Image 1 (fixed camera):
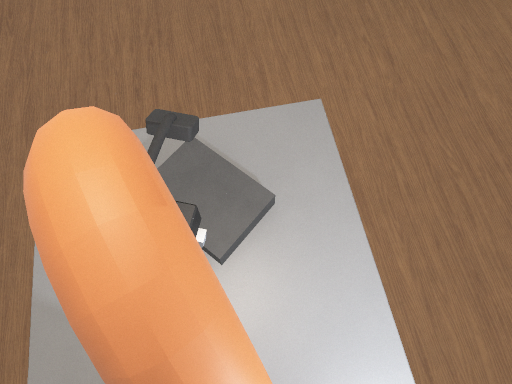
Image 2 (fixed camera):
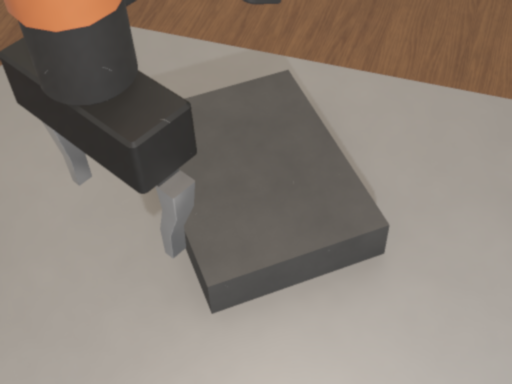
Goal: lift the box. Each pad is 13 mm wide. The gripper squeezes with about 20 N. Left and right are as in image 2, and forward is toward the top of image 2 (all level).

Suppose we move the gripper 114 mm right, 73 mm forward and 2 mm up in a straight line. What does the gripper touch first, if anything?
Nothing
